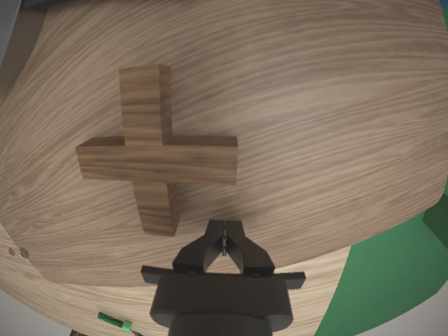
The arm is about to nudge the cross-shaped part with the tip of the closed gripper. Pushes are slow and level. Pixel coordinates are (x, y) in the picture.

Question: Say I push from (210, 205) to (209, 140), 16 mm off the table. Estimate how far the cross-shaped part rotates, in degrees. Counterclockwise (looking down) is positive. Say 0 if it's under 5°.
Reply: 30

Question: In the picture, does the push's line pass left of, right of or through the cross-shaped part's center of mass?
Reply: Right of it

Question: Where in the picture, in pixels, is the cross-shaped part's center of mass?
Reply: (151, 157)

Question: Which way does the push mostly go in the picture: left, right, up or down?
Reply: up
